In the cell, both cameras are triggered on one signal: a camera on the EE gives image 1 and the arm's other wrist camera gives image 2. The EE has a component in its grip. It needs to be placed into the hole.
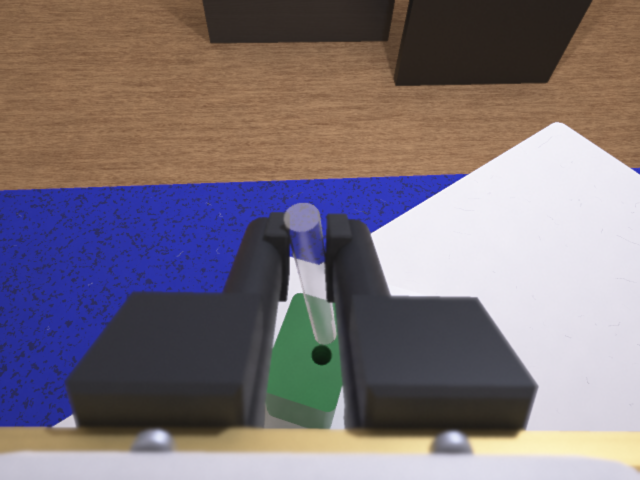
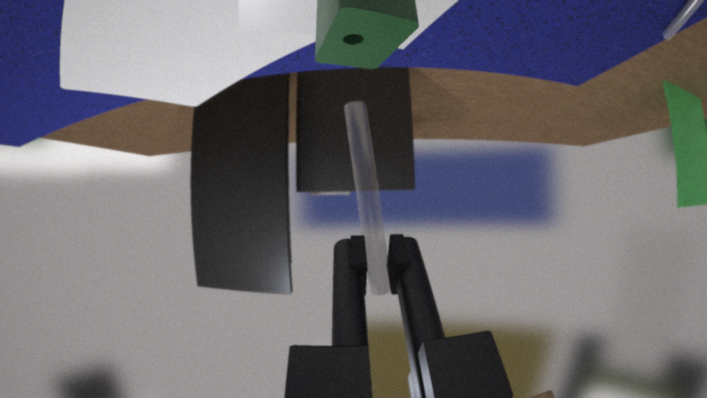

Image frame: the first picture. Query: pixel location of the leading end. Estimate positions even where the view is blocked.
[325, 334]
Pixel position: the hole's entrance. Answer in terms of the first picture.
[321, 355]
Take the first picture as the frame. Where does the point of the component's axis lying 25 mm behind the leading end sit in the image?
[320, 309]
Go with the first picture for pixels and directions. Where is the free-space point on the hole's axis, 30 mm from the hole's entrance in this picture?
[324, 331]
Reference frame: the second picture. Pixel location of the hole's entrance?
[353, 39]
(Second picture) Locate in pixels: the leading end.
[354, 104]
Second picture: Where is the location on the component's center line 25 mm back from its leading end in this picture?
[362, 160]
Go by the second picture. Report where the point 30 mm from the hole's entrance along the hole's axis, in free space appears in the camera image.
[354, 94]
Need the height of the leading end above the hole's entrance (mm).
36.0
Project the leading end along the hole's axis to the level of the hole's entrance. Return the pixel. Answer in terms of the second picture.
[353, 35]
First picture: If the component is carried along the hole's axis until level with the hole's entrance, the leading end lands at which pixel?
[322, 362]
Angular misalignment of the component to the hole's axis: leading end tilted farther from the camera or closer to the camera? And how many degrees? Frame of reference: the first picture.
1° farther
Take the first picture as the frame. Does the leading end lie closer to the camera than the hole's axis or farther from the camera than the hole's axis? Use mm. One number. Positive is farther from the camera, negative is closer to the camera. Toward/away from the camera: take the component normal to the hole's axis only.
-3.7
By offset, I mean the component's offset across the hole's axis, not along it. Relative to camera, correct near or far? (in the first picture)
Far
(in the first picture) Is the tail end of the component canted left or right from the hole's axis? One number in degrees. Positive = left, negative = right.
+7
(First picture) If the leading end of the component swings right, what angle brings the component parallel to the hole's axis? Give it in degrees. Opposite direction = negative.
-7
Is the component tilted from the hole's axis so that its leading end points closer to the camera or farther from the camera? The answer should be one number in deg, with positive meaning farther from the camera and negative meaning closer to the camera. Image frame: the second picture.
0
